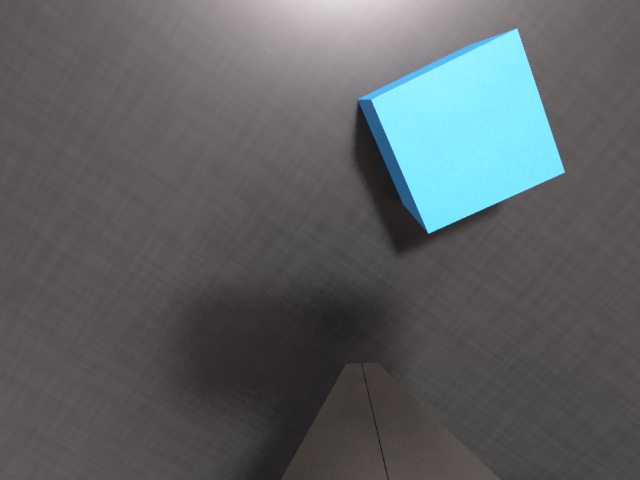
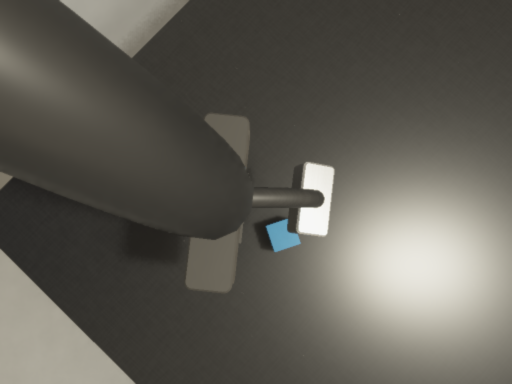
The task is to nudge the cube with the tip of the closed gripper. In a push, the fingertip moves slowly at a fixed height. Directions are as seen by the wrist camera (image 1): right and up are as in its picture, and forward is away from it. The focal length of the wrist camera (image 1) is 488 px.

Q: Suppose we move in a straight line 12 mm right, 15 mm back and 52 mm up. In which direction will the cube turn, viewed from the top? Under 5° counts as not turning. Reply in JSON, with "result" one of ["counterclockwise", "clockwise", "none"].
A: {"result": "clockwise"}

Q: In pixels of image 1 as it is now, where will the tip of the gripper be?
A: (425, 147)

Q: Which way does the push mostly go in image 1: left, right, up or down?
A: up

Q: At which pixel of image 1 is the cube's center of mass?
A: (449, 131)
